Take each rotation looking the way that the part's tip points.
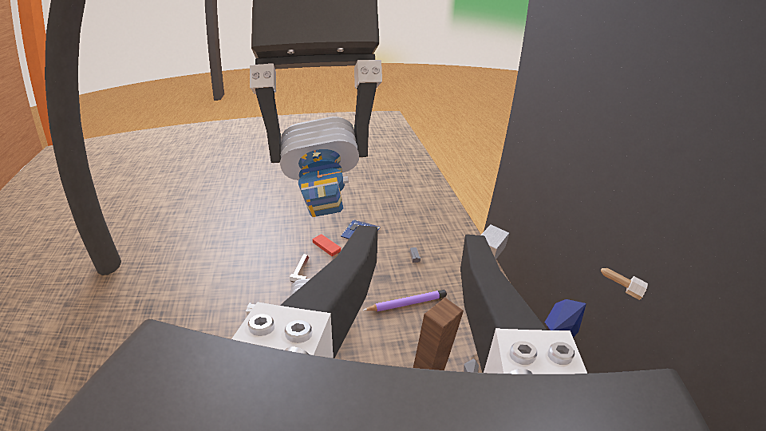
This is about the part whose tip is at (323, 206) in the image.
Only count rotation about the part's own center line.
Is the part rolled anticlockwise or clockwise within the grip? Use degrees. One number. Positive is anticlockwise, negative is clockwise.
-10.2
